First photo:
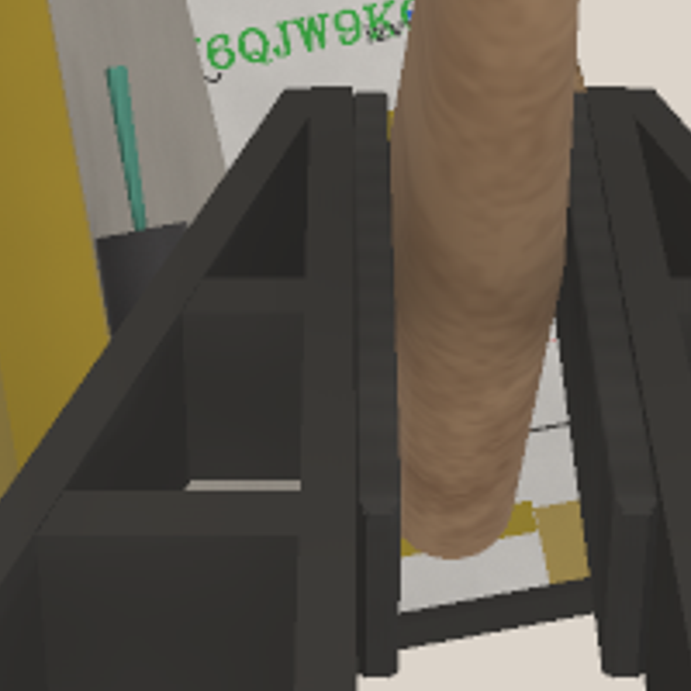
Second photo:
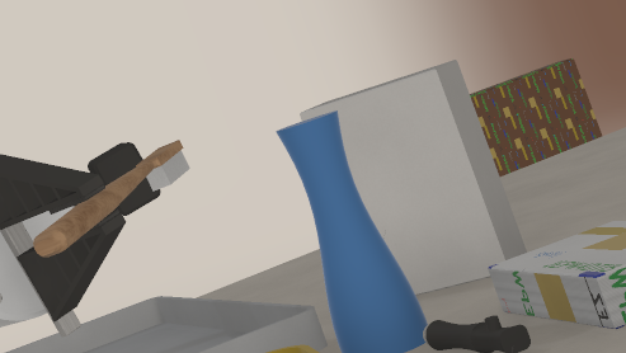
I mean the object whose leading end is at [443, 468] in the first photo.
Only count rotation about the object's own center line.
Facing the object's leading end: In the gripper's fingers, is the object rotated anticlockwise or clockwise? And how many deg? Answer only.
5° clockwise
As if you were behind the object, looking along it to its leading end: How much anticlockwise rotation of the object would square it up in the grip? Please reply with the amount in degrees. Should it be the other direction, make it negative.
-5
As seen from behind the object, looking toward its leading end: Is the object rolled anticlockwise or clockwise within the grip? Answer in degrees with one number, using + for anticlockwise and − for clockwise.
5
